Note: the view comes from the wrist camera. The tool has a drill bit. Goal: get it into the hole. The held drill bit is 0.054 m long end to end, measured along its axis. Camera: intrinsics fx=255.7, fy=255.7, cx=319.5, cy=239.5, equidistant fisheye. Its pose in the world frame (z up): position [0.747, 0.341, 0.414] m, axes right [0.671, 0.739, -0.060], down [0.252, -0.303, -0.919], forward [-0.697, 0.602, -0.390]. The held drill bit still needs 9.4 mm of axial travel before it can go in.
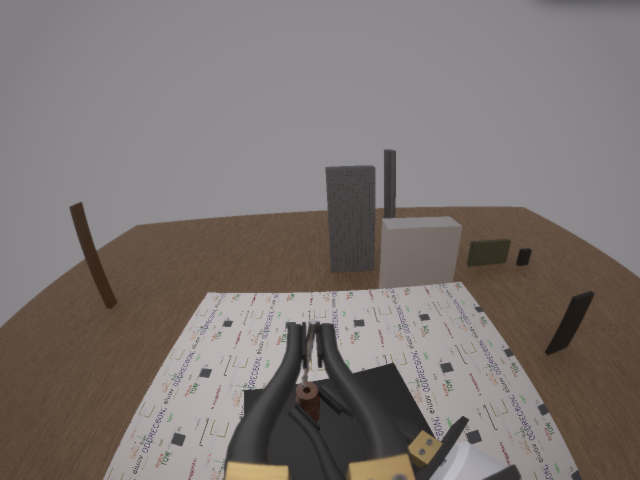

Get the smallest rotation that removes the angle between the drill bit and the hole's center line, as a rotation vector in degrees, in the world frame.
[9, 0, -1]
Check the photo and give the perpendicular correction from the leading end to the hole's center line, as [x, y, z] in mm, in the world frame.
[-0.5, 2.9, 0.1]
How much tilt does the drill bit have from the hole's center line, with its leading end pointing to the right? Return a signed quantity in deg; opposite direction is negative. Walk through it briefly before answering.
Leading end at (303, 386)
50 mm back along its center line: (312, 327)
If it were straight, that would be at (299, 333)
The difference has a component of 13.8 px to the right
At about 2.19 px/mm, that's 13.8 / 2.19 = 6.3 mm
Its back end leans asin(6.3 / 50) = 7° that way, so its leading end points to the left
So: -7
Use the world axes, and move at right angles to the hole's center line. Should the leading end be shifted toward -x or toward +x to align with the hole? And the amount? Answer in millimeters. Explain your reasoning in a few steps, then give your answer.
Move to the right ≈ 2.1 mm, along [0.60, 0.80, -0.06]
Move further from the camera ≈ 2.2 mm, along [-0.79, 0.60, 0.10]
x: 2.1 × 0.6 + 2.2 × -0.79 = -0.5 mm
So: -x, 0.5 mm
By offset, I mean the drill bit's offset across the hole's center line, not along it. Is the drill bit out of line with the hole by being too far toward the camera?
Yes
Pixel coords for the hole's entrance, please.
(306, 390)
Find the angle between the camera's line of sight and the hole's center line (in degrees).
28°
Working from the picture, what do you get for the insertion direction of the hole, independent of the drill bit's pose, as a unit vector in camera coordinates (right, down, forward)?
[-0.01, 0.88, 0.48]
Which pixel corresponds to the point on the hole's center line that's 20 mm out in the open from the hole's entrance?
(305, 374)
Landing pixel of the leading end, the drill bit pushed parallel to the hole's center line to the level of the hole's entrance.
(303, 393)
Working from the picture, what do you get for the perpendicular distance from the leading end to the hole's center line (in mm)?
3.0 mm
